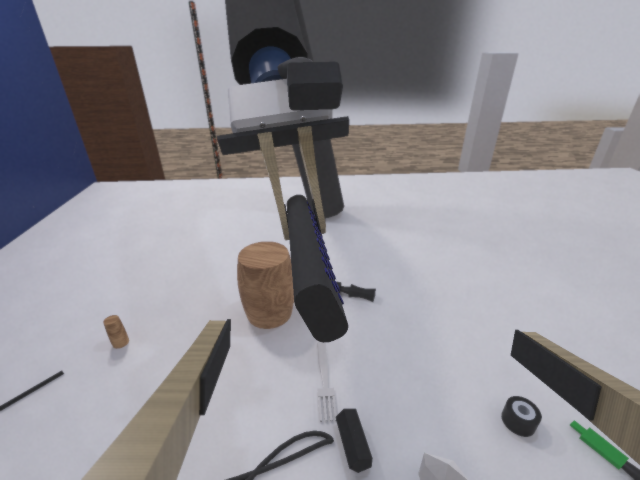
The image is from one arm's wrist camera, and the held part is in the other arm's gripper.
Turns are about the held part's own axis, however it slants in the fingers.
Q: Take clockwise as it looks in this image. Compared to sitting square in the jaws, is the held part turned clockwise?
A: No
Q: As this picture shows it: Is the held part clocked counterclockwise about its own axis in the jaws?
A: Yes
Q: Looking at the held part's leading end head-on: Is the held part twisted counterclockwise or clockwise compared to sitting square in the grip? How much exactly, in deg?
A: 17.0° counterclockwise
